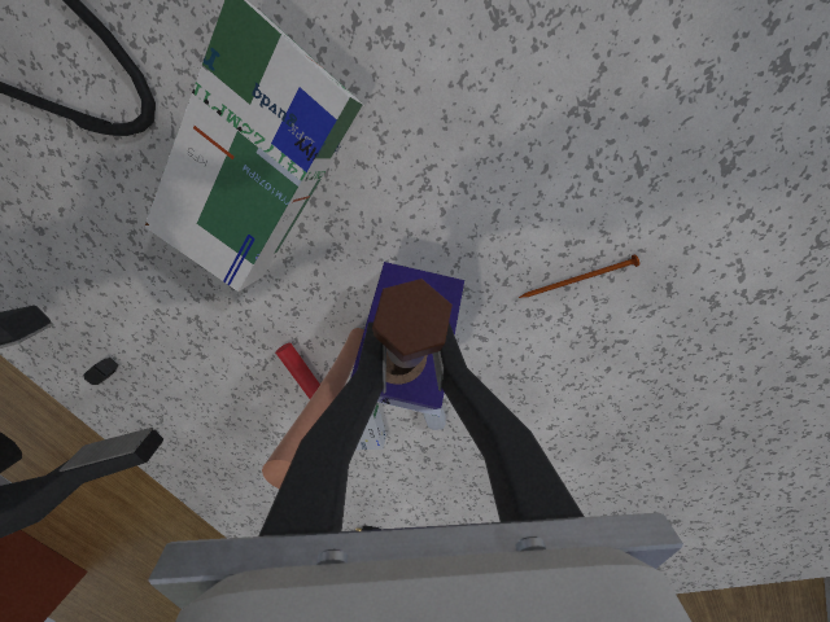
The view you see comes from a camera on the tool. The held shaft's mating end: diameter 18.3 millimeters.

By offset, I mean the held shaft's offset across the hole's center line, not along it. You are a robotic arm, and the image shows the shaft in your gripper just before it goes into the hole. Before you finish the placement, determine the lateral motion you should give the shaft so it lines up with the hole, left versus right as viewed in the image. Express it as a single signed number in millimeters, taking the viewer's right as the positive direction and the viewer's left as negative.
-3.6 mm
